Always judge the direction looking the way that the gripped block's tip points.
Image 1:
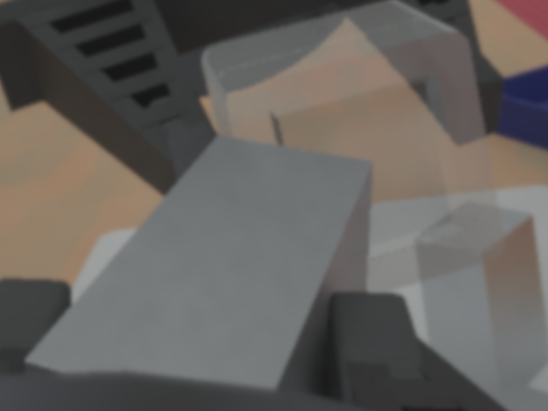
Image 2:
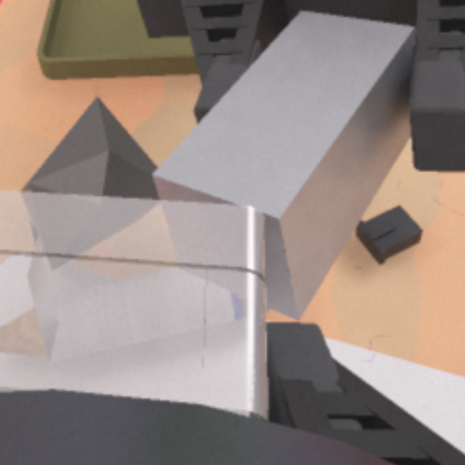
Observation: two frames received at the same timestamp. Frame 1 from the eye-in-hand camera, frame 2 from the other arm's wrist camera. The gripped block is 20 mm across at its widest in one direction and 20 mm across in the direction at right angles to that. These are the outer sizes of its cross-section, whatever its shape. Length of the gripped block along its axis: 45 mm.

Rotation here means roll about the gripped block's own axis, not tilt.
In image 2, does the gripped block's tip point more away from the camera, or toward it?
Toward
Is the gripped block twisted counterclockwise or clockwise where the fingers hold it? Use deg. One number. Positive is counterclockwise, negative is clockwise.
+1
